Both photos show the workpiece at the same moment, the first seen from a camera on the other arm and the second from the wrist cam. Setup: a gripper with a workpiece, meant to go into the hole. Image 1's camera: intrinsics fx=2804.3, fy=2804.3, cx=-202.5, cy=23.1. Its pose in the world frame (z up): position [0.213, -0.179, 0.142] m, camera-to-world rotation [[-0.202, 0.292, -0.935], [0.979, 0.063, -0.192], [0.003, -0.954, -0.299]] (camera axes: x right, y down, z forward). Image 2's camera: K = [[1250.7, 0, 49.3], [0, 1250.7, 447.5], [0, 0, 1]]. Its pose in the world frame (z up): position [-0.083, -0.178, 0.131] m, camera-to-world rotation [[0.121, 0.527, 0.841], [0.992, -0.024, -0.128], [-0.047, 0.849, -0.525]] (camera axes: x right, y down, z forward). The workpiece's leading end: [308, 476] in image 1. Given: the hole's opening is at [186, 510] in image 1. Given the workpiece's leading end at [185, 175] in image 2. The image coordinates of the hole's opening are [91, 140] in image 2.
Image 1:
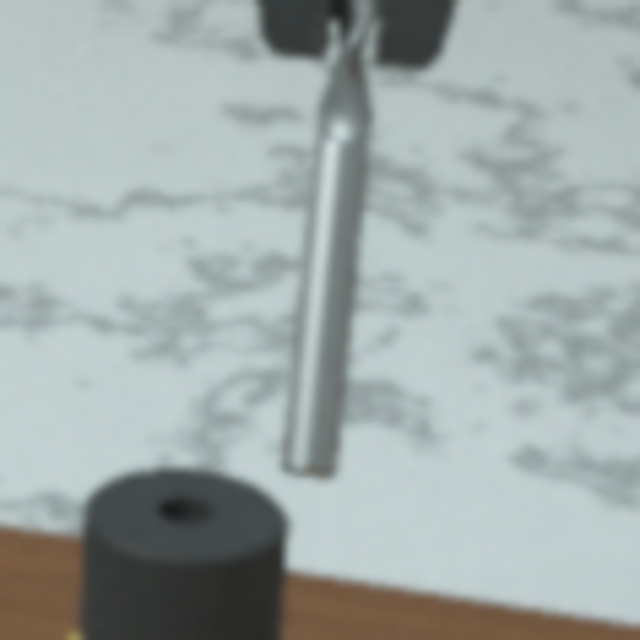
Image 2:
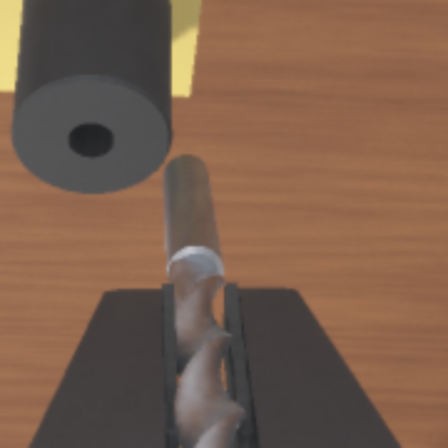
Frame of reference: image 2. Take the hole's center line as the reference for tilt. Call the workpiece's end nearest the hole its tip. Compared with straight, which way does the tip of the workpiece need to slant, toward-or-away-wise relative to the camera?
Toward the camera

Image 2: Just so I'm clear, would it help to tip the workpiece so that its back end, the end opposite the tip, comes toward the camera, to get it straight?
No

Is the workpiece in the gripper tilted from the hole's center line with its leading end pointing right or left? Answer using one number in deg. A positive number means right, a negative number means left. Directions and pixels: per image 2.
0

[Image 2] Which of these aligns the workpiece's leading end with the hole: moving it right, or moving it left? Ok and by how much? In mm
9 mm left

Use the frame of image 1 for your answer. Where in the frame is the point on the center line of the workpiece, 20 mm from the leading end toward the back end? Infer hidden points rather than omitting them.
[333, 226]

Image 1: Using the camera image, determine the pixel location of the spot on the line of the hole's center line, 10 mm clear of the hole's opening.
[191, 396]

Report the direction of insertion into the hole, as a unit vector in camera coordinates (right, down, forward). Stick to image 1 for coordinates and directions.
[0.00, 0.95, 0.30]

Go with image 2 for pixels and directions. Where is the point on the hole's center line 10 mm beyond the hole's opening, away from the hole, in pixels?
[88, 214]

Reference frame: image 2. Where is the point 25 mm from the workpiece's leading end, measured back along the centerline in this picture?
[194, 265]

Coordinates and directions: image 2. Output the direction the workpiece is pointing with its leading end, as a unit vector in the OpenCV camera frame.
[0.06, -0.48, 0.87]

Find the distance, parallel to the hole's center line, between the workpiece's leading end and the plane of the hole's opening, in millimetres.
5 mm

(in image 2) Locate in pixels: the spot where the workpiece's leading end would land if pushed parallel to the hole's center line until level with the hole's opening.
[185, 142]

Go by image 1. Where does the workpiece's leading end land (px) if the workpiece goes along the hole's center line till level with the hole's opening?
[305, 528]

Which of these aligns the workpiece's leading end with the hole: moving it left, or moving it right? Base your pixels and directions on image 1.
left
